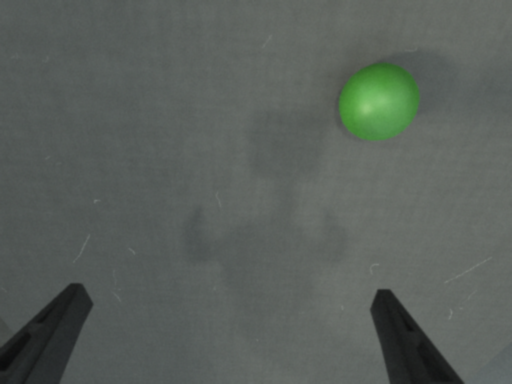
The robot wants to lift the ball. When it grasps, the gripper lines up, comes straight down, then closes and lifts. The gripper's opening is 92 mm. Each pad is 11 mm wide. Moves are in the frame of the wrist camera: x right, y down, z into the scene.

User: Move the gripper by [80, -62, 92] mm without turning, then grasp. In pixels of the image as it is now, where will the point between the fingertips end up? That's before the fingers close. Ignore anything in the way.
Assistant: [370, 147]

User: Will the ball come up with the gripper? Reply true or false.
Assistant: false

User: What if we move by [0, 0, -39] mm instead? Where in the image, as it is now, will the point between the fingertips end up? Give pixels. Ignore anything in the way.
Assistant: [211, 367]

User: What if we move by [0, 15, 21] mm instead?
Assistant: [234, 318]

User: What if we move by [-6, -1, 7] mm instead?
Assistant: [213, 286]

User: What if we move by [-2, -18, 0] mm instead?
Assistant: [223, 239]

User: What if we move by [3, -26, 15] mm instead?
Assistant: [240, 212]

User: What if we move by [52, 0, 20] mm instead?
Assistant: [366, 278]

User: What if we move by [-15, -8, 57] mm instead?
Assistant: [209, 241]
